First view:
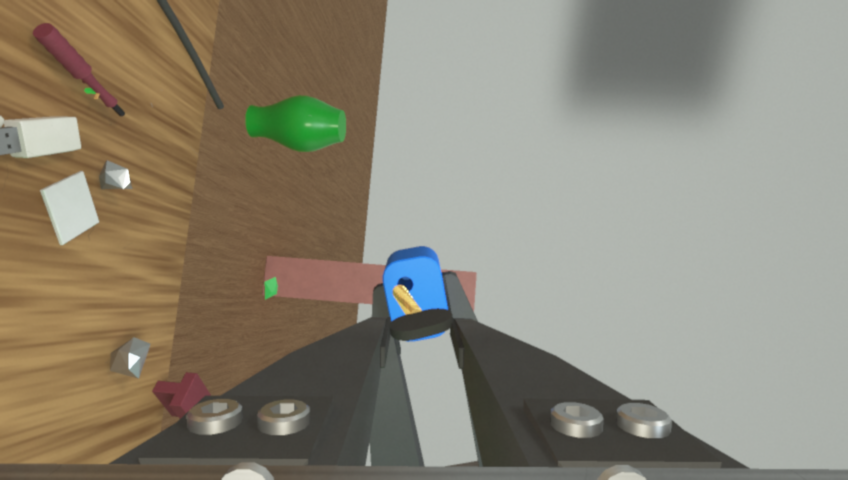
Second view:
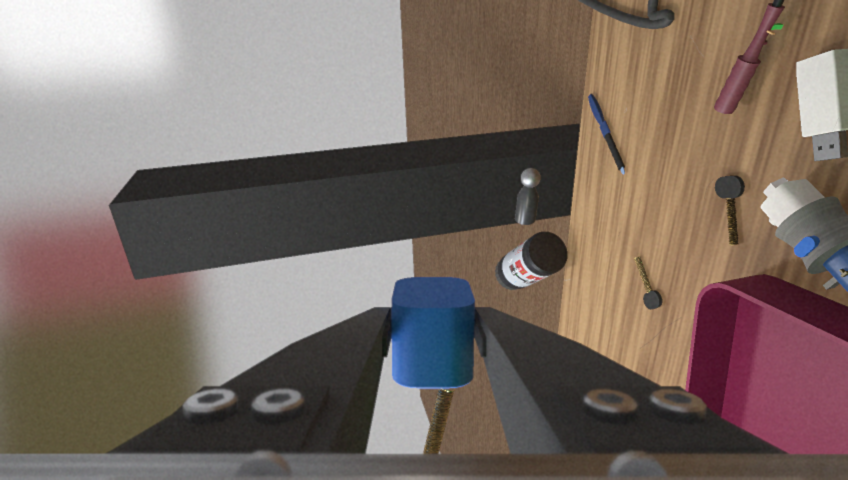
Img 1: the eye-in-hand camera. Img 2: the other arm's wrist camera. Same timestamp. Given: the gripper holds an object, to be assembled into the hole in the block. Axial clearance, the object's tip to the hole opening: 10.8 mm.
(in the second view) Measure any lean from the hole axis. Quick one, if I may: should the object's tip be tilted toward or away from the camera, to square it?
Toward

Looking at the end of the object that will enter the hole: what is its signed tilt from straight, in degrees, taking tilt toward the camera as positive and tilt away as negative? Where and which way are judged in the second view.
-4°

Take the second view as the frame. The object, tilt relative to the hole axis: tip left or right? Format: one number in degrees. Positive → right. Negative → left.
13

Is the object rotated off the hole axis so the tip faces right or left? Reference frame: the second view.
right

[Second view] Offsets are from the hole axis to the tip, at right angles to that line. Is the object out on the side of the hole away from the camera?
Yes

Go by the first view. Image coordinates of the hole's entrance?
(405, 284)

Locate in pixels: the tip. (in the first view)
(399, 291)

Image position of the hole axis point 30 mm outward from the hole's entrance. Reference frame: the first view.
(402, 309)

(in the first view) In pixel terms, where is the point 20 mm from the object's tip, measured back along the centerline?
(411, 309)

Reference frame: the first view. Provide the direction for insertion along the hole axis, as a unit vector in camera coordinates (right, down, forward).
[-0.01, -0.17, 0.99]

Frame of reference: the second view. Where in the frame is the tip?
(447, 386)

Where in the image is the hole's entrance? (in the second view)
(441, 354)

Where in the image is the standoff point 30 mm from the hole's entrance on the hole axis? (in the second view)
(441, 445)

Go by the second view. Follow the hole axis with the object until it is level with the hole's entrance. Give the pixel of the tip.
(447, 353)

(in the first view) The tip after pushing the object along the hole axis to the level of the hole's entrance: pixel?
(400, 283)

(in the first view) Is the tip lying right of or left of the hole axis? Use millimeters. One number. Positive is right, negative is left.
-1.9

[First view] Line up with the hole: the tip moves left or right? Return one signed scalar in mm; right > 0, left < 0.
1.9
